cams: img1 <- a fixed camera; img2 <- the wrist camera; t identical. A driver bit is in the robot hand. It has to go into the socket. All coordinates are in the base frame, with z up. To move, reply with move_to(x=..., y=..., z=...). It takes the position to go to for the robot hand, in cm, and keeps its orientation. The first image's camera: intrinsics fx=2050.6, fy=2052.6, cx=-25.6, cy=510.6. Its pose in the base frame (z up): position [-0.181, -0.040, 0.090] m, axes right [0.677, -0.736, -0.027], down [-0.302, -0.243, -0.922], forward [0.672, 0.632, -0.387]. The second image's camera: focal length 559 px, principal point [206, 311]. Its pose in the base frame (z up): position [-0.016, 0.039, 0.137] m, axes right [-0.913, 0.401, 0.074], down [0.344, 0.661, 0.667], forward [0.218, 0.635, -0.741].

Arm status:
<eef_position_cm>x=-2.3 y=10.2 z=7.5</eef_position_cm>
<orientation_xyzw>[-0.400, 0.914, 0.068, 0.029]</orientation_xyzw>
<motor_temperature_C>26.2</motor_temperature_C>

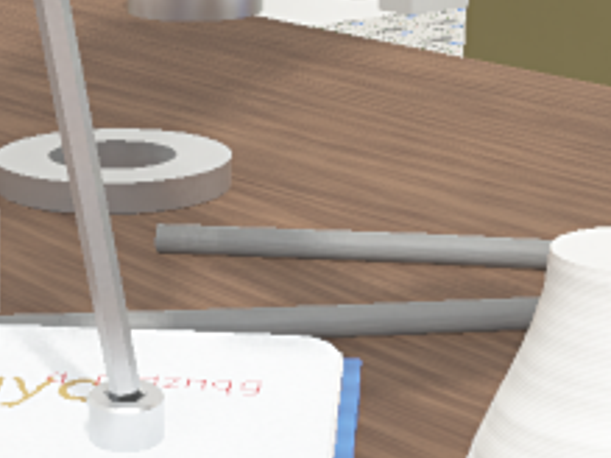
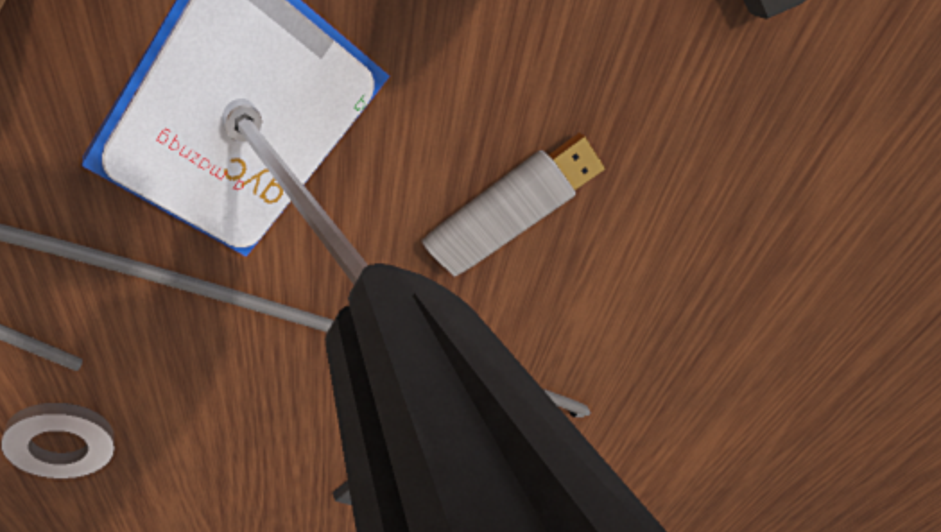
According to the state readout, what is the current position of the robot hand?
x=-2.3 y=10.2 z=7.5
